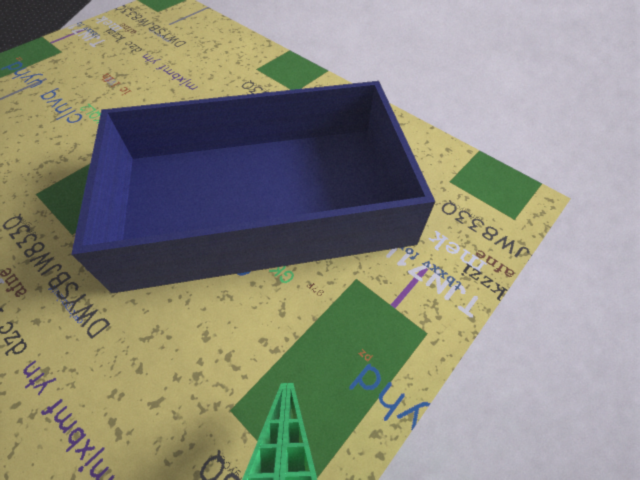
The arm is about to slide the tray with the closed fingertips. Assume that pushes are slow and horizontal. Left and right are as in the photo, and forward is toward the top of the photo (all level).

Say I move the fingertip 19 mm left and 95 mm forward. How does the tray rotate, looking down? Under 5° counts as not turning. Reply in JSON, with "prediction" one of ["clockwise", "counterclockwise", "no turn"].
{"prediction": "no turn"}

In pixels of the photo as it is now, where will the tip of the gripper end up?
(261, 210)

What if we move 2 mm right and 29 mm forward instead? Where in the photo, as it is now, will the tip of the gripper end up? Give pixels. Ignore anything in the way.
(296, 326)

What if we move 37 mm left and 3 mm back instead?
(195, 401)

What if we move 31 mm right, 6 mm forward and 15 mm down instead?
(357, 385)
